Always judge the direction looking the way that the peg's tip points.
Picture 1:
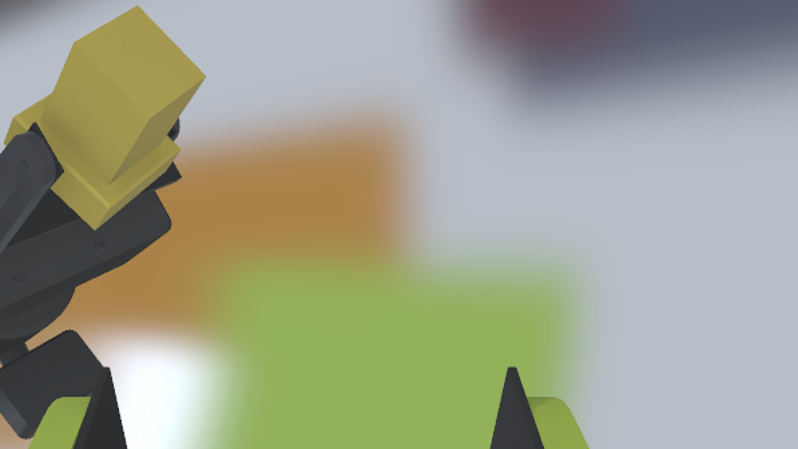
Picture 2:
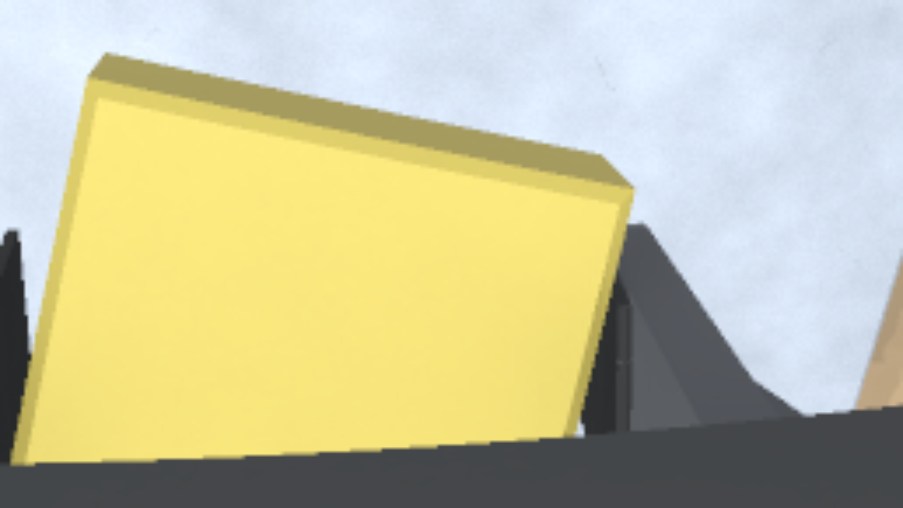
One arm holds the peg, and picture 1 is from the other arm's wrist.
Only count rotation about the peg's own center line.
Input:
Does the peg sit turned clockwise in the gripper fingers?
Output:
Yes
